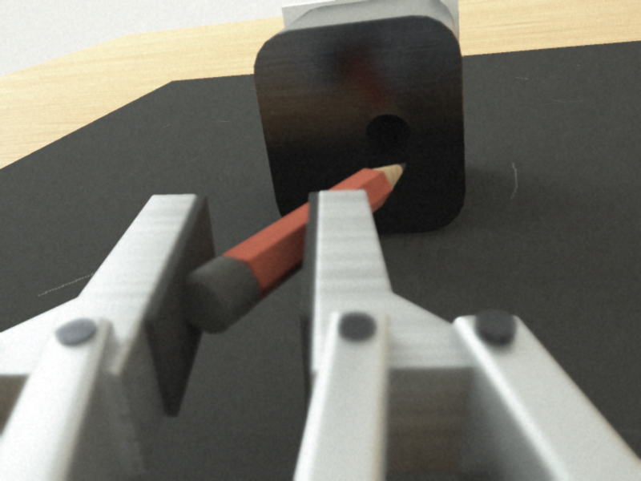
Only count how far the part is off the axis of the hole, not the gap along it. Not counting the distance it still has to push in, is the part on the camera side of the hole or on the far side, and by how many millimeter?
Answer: On the far side, 4 mm.
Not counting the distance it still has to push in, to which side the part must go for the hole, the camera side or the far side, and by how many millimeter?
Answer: To the camera side, 4 mm.
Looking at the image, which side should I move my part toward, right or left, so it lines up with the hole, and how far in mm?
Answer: Left, 6 mm
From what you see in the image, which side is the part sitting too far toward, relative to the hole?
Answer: The right
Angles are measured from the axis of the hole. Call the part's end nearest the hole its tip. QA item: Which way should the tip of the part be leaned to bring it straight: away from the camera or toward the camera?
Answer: The tip should be leaned 5° toward the camera.
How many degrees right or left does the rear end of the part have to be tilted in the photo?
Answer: 17° right.
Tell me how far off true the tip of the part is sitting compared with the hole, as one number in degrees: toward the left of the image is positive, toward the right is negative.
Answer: -17°
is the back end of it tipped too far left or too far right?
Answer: left
